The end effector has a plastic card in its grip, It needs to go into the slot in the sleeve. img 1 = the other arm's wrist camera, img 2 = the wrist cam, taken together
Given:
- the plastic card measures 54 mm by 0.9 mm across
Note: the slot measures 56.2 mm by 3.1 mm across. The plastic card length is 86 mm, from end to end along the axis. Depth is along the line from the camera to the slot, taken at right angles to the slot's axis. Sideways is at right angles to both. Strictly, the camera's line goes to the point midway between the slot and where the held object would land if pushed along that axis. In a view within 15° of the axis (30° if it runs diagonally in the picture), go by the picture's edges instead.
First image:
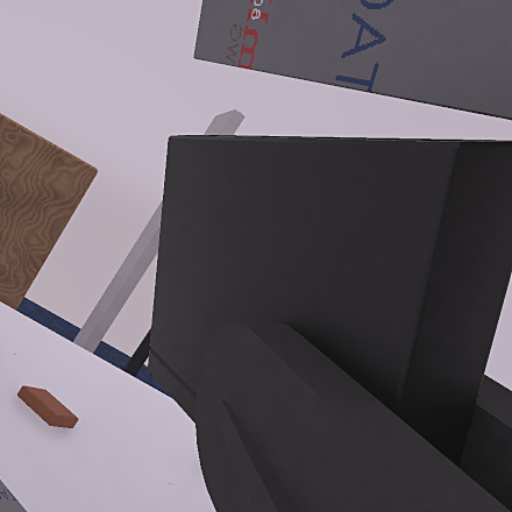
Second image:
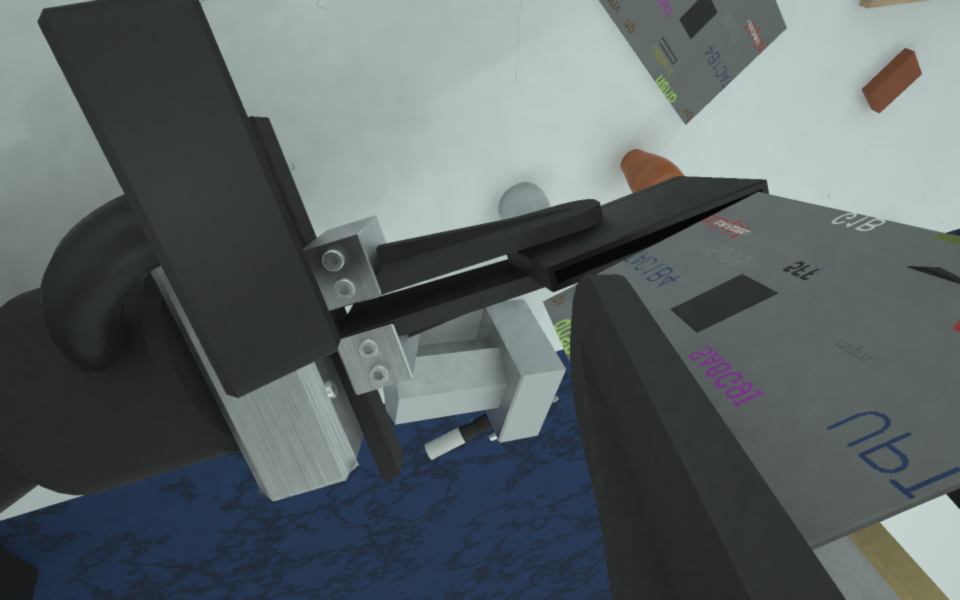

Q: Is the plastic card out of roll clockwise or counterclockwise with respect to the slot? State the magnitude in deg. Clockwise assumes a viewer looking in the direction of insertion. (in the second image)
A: 9 degrees counterclockwise
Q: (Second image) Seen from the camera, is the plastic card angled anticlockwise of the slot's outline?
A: Yes
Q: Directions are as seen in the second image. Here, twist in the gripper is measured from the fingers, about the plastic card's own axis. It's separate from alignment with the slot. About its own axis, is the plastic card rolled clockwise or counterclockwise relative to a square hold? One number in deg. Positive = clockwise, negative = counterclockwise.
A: -27
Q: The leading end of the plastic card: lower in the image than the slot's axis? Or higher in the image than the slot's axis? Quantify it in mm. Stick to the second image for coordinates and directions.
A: 4.0 mm lower
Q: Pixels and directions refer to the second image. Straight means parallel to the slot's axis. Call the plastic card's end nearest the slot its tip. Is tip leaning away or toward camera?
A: away
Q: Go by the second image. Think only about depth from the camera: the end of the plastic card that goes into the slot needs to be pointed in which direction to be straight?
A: Toward the camera
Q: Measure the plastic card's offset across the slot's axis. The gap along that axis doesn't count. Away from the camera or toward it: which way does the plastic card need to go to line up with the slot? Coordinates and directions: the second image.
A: away
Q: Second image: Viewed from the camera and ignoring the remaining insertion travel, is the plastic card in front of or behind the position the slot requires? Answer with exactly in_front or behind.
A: in_front
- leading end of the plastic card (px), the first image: [330, 84]
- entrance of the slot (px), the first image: [286, 137]
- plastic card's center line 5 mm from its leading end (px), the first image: [345, 30]
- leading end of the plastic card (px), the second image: [648, 249]
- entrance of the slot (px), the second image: [662, 235]
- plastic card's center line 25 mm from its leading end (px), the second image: [690, 278]
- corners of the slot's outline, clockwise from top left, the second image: [554, 271], [762, 188], [764, 200], [557, 283]
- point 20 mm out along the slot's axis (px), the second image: [712, 247]
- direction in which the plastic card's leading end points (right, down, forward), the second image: [-0.03, -0.30, 0.95]
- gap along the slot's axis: 5.2 mm
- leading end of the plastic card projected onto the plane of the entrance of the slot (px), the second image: [637, 246]
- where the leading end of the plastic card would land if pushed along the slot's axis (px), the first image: [322, 137]
